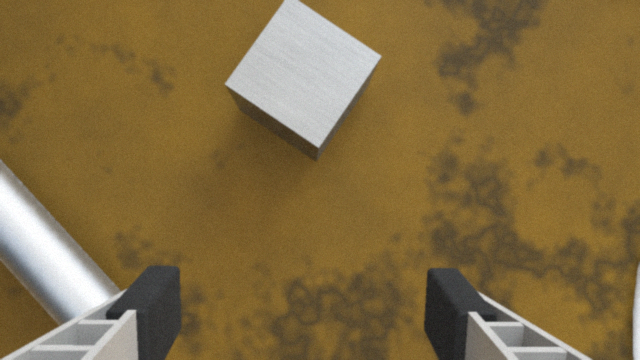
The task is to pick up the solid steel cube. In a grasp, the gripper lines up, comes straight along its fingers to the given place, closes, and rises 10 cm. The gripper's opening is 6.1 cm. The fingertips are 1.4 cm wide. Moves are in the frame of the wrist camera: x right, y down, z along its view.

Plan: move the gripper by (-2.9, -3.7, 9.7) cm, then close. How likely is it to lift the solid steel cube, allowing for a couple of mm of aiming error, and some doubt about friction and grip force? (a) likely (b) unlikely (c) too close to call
b

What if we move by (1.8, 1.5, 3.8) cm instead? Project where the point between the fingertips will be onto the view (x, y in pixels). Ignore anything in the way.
(364, 317)

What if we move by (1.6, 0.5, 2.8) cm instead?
(359, 293)
